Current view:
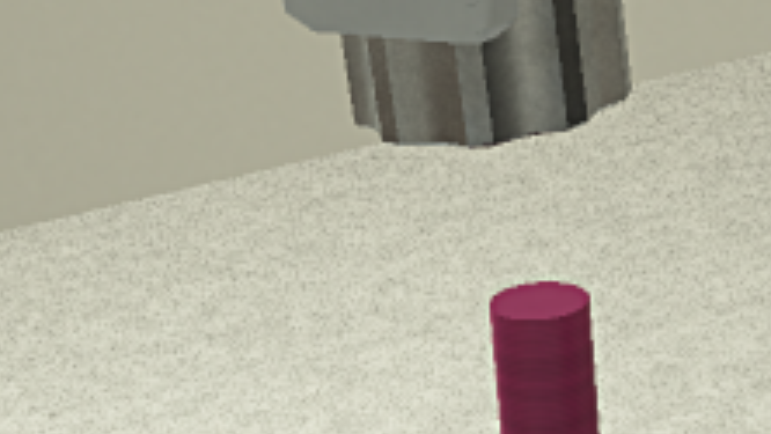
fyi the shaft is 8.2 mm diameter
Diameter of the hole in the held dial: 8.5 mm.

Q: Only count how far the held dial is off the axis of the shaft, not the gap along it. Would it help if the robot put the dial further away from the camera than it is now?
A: Yes
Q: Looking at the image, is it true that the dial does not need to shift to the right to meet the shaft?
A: No
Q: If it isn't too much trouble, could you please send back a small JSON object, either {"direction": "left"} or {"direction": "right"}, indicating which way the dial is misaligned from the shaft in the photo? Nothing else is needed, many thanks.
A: {"direction": "left"}
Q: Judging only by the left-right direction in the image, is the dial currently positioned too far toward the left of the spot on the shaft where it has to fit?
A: Yes
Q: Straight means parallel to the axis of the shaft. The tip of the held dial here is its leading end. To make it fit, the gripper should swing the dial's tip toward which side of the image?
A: Left
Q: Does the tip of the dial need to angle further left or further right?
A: Further left
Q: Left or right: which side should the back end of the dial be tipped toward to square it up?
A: Right
